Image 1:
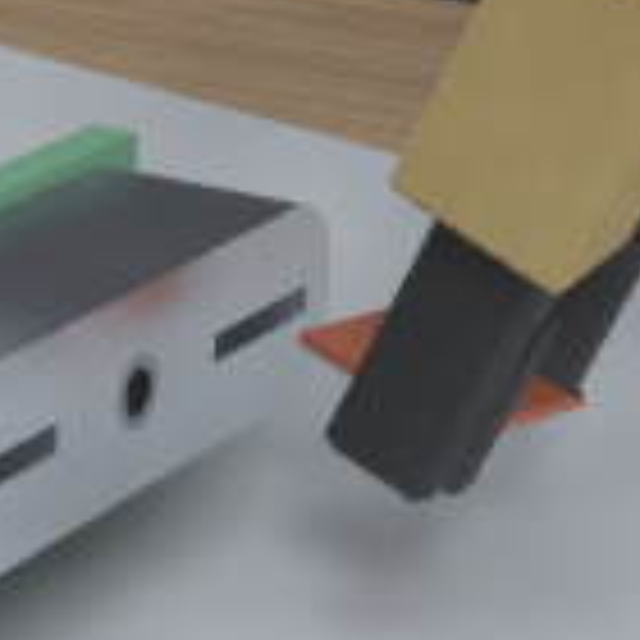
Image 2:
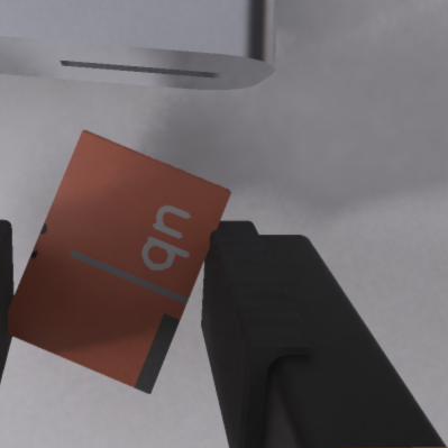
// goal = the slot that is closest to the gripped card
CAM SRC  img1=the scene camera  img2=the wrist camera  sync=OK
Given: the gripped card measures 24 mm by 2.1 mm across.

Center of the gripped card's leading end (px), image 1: [361, 320]
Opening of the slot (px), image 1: [261, 323]
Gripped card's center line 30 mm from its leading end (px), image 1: [514, 412]
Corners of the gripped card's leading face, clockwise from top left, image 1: [299, 329], [423, 298], [421, 311], [296, 343]
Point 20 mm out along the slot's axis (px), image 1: [388, 350]
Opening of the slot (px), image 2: [142, 69]
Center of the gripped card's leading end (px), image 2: [156, 159]
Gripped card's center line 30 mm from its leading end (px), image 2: [80, 347]
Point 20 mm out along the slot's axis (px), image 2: [133, 197]
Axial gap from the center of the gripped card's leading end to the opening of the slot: 14.1 mm
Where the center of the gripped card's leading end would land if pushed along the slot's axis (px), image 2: [162, 68]
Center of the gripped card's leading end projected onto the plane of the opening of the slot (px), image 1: [272, 302]
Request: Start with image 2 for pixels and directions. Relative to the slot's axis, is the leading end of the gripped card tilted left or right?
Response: Right
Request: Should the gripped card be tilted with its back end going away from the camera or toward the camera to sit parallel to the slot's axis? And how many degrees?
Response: Toward, 8 degrees
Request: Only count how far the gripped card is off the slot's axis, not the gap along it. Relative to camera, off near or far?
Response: Near
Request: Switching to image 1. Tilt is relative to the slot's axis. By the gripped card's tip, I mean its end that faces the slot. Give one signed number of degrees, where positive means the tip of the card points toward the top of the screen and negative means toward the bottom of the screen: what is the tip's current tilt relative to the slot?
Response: 15
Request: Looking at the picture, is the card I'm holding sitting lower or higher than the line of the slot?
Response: higher
